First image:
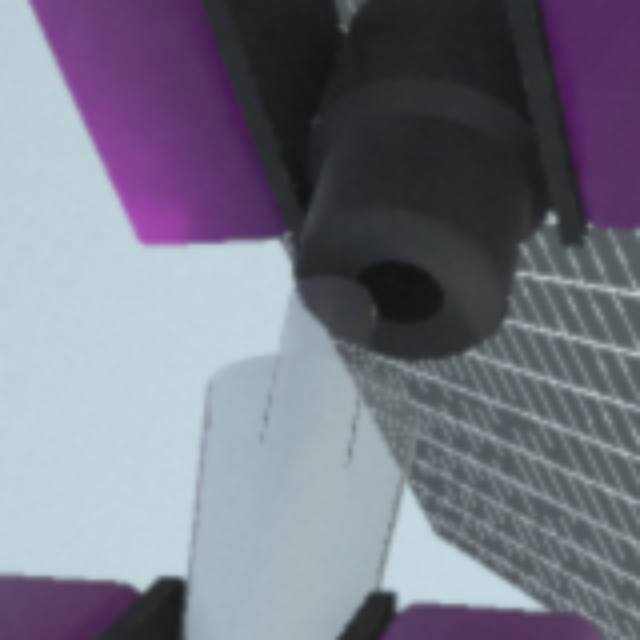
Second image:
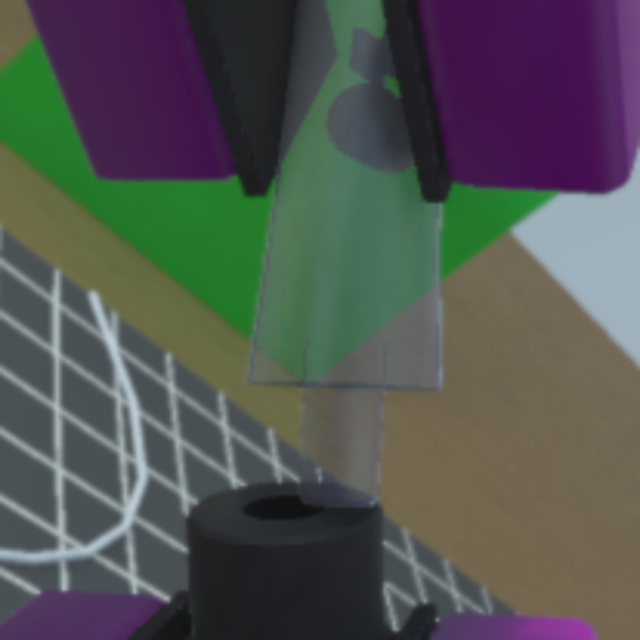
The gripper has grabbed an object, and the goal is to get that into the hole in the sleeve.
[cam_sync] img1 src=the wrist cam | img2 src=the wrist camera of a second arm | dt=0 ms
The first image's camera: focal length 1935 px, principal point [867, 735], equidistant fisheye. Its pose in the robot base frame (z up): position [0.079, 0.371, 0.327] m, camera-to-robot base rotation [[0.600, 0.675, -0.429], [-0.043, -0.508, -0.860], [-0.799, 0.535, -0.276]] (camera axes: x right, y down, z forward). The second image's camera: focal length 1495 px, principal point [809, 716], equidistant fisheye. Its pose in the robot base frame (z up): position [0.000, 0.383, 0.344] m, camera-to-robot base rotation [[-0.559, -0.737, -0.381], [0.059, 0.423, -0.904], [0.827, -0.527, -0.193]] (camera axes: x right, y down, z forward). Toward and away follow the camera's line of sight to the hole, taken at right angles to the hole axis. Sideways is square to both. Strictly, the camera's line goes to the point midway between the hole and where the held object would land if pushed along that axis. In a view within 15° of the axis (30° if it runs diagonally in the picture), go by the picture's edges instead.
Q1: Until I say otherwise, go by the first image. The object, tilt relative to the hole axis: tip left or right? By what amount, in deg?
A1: 4° left
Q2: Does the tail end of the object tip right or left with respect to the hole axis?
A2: right
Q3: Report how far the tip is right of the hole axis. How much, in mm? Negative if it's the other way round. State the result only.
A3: -4
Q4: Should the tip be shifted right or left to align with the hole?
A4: right
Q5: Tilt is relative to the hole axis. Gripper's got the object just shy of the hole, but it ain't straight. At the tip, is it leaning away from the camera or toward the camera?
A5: Toward
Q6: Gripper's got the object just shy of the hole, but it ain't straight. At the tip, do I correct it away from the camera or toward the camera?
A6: Away
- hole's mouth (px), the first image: [399, 292]
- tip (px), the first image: [333, 296]
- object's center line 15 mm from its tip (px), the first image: [294, 513]
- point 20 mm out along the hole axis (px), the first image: [334, 553]
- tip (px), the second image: [338, 503]
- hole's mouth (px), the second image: [284, 507]
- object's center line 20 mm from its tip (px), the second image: [356, 208]
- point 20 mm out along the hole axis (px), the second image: [282, 216]
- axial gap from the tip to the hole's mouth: 1 mm
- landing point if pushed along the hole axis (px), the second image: [338, 512]
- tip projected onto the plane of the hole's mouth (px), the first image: [335, 288]
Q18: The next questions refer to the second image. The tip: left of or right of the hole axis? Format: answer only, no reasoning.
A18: right
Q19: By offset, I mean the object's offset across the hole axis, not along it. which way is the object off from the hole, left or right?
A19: right
